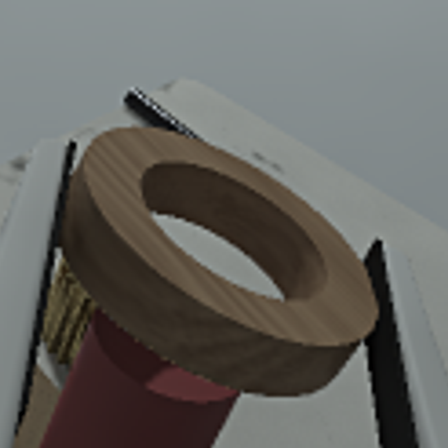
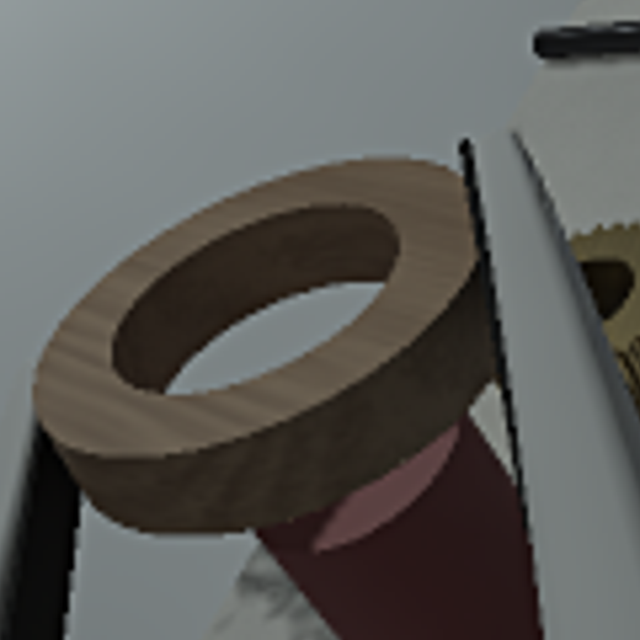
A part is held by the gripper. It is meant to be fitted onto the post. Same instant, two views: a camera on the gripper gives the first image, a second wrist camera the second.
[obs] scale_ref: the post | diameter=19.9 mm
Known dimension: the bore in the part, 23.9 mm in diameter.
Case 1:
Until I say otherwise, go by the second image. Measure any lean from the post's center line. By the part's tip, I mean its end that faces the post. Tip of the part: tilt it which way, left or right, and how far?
8.4° to the right
